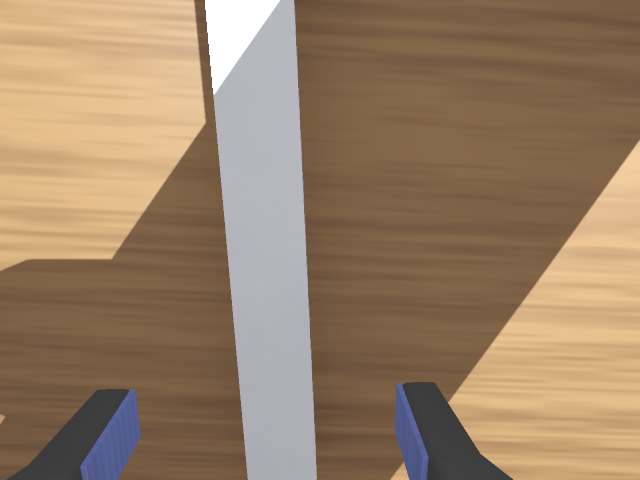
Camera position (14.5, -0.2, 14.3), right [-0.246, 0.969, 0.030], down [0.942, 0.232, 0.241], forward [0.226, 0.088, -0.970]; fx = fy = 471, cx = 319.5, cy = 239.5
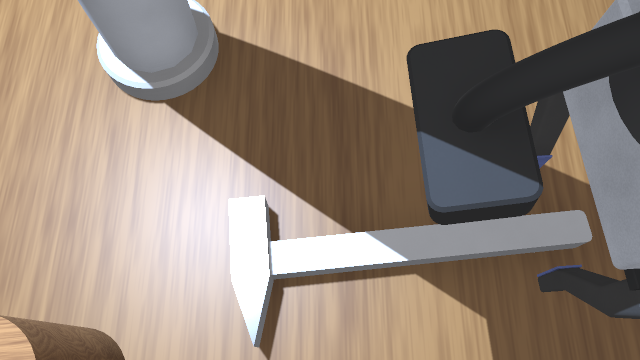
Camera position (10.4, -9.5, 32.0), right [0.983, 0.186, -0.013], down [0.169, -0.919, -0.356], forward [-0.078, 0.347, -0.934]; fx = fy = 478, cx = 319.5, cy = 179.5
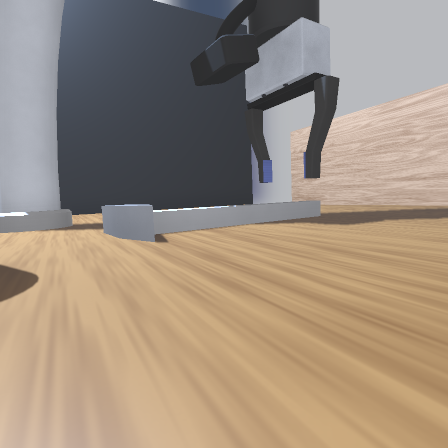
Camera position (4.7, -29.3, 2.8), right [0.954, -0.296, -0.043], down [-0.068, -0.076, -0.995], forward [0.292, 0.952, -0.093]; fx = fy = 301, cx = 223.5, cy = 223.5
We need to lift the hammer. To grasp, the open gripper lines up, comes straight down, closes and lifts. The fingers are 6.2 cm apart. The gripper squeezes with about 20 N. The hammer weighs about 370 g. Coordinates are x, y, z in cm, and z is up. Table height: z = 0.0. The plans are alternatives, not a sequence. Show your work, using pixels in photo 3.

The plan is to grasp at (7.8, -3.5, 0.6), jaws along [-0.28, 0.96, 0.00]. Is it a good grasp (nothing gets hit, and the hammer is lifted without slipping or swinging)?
Open fingertips: (157, 222) and (186, 226)
Their height above the table: 0.6 cm
Way in: clear.
The fingers overlap it by 1.2 cm from their tips.
Width at the pads: 2.0 cm
Once gripped, the pads press on it head-on.
Weight: about 370 g
Center of mass: (146, 219), 1.9 cm horizontally from the middle of where it's gripped
The pads can hold that.
Answer: Yes

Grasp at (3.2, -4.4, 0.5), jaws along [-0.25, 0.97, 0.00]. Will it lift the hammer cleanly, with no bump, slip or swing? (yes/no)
Open fingertips: (104, 227) and (121, 233)
Their height above the table: 0.5 cm
Way in: a finger hits the hammer at (109, 206).
Answer: no
